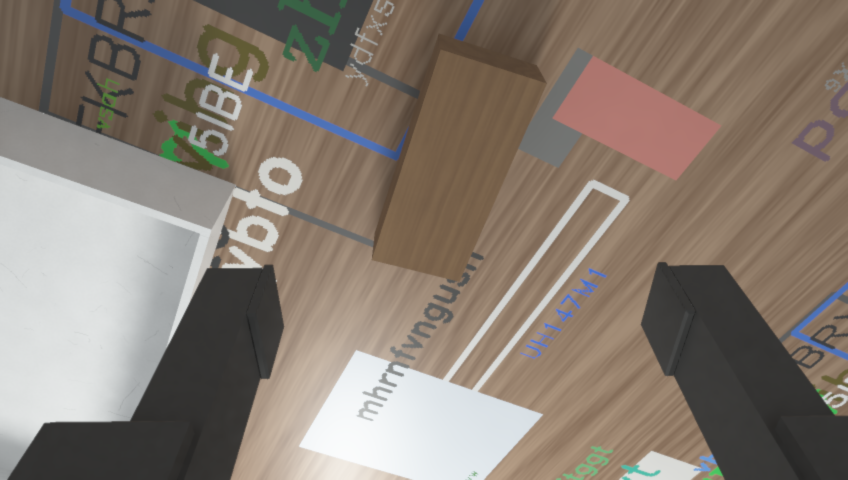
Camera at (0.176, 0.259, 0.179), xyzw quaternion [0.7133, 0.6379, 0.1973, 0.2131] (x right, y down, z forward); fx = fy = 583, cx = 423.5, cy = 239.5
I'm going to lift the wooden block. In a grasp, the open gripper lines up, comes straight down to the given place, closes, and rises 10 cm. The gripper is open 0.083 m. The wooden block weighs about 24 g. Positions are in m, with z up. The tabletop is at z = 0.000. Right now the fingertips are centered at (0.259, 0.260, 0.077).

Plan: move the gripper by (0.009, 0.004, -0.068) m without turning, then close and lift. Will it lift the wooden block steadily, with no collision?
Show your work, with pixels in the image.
Open fingertips: (337, 185) and (588, 184)
Their height above the table: 0.010 m
Way in: clear.
The fingers overlap it by 0.007 m from their tips.
Width at the pads: 0.036 m
Once gripped, the pads press on it about 5° from head-on.
Weight: about 24 g
Center of mass: (449, 167), 0.006 m horizontally from the middle of where it's gripped
The pads can hold that.
Answer: Yes.

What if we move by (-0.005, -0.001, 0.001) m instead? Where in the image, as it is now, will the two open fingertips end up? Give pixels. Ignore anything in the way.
(269, 283) and (648, 281)

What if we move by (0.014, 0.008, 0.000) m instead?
(326, 338) and (675, 336)

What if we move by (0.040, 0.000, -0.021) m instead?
(327, 356) and (611, 354)
